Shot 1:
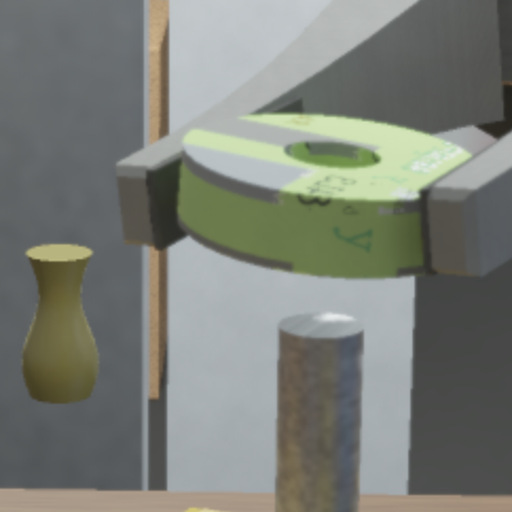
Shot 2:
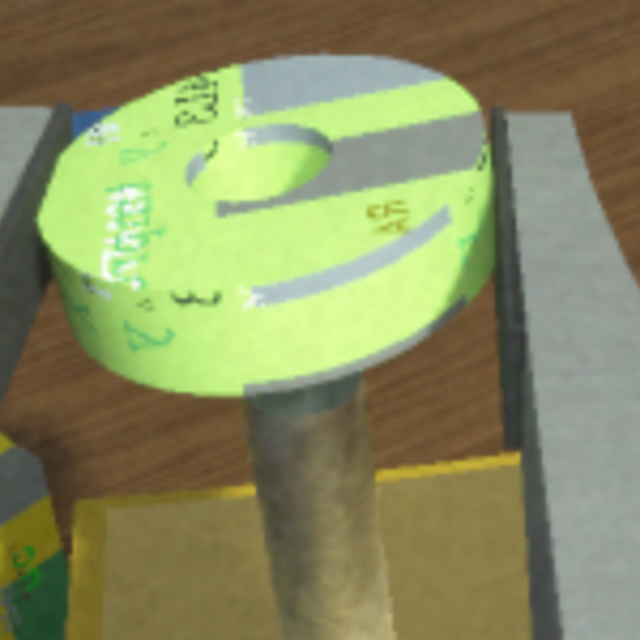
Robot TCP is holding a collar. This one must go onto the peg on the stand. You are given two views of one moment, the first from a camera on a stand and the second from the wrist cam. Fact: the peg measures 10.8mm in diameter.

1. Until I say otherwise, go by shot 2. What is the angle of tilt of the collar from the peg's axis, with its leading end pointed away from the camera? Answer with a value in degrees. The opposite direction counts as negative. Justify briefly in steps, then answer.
Leading end at (282,261)
10 mm back along its center line: (257,159)
If it were straight, that would be at (268,159)
The difference has a component of 1.7 px further from the camera
At about 6.25 px/mm, that's 1.7 / 6.25 = 0.3 mm
Its rear end leans asin(0.3 / 10) = 2° that way, so its leading end points nearer to the camera
Answer: -2
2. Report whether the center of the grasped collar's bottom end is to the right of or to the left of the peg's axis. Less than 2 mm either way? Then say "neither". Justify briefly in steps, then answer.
Leading end at (282,261), peg at (300,377)
Gap along the axis ≈ 12.3 mm
Pushed straight on, it lands at (298,377)
Its miss has a component of 2.3 px to the left
Scale that way ≈ 11.58 px/mm
Offset = 2.3 / 11.58 = 0.2 mm
Answer: neither
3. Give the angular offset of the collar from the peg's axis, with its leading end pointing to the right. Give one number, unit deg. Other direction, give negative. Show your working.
Leading end at (282,261)
10 mm back along its center line: (257,159)
If it were straight, that would be at (268,159)
The difference has a component of 11.0 px to the left
At about 12.43 px/mm, that's 11.0 / 12.43 = 0.9 mm
Its rear end leans asin(0.9 / 10) = 5° that way, so its leading end points to the right
Answer: 5
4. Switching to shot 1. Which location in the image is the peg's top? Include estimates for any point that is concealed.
(321,325)
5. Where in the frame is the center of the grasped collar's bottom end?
(324,230)
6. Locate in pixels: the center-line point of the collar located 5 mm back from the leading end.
(328,192)
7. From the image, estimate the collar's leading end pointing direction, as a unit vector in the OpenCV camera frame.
[-0.09, 0.95, 0.31]
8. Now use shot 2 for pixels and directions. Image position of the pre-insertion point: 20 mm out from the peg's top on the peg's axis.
(274,183)
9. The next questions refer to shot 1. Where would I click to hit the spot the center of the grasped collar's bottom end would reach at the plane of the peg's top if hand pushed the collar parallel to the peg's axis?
(322,325)
